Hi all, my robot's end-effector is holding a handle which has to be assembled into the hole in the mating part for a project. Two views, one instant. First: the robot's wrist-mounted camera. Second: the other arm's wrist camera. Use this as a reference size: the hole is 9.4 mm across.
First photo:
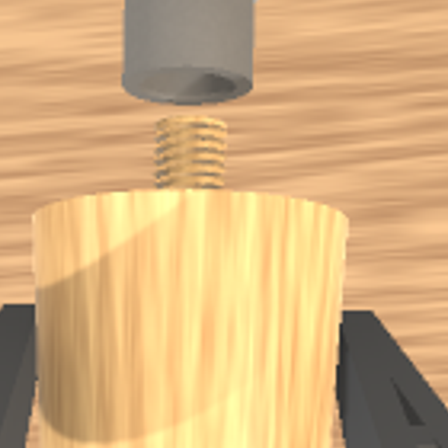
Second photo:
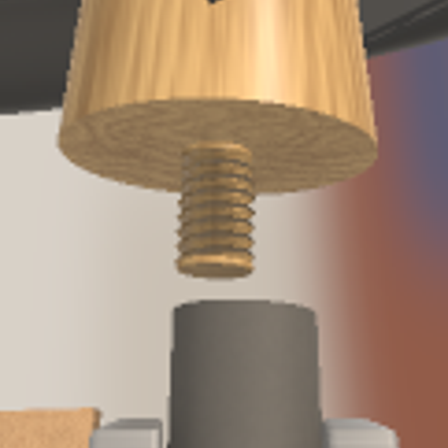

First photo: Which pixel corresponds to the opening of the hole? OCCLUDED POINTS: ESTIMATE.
[187, 86]
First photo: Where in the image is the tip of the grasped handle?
[190, 124]
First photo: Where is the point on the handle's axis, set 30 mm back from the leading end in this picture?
[184, 403]
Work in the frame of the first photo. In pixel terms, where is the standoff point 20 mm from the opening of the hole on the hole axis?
[183, 275]
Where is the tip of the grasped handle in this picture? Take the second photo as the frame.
[215, 271]
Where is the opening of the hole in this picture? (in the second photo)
[244, 313]
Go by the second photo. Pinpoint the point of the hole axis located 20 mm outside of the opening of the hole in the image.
[244, 94]
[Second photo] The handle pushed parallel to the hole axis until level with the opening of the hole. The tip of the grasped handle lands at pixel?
[214, 311]
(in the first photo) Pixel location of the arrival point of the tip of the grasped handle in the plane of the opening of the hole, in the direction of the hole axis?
[191, 94]
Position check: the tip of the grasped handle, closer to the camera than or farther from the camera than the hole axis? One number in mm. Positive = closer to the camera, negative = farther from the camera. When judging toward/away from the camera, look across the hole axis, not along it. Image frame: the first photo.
-2.9
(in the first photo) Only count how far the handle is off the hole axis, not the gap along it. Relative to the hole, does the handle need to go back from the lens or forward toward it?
Forward toward the lens, 2.9 mm.
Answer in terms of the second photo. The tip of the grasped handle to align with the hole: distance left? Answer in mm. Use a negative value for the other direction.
-2.9
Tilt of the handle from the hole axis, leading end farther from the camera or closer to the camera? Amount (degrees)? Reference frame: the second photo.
0.0 degrees
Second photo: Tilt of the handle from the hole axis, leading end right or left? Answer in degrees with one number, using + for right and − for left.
0.0
